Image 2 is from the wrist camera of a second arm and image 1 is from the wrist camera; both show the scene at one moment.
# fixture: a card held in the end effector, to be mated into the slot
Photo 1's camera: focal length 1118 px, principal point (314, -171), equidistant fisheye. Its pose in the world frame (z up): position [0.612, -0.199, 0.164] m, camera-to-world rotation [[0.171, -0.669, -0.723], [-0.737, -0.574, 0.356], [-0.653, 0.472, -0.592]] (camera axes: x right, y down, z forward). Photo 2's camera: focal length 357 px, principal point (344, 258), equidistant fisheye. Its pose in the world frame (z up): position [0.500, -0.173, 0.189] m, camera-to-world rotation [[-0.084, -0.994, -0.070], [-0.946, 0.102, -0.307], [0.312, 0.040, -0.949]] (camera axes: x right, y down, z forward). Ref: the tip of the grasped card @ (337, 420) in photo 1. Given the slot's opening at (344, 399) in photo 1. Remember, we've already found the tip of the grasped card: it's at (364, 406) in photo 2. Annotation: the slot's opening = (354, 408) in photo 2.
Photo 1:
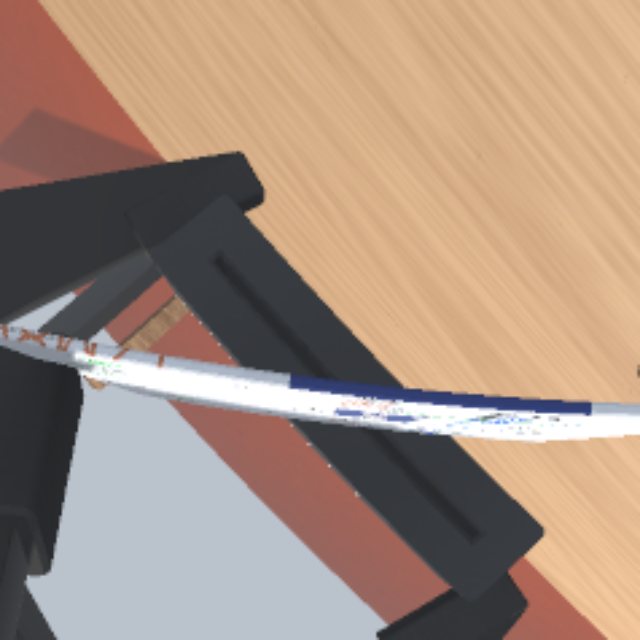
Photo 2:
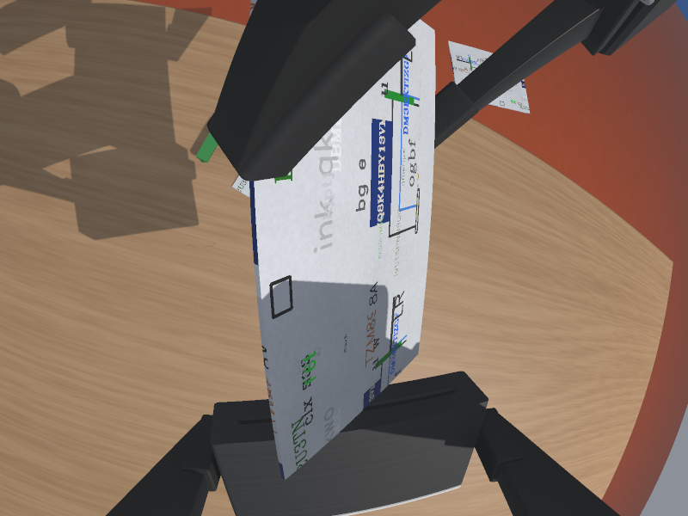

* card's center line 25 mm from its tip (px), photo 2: (369, 310)
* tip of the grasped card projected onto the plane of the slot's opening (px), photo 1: (336, 421)
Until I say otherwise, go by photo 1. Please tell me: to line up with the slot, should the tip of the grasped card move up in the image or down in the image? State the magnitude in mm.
3 mm up
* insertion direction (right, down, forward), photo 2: [-0.01, 0.96, 0.29]
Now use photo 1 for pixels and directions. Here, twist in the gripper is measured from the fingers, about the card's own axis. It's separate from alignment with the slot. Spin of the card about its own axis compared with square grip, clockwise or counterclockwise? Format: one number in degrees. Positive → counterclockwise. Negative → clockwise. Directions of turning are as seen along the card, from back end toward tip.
-9.3
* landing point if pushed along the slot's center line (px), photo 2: (364, 415)
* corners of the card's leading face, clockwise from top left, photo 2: (286, 474), (413, 356), (415, 357), (290, 476)
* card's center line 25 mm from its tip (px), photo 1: (342, 416)
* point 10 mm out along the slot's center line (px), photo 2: (355, 375)
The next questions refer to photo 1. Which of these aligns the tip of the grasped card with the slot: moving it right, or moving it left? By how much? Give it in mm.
1 mm right
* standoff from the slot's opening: 3 mm
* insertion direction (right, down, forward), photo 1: [-0.02, 0.52, 0.85]
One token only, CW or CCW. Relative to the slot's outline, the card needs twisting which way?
CW
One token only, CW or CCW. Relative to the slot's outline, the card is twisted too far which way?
CCW
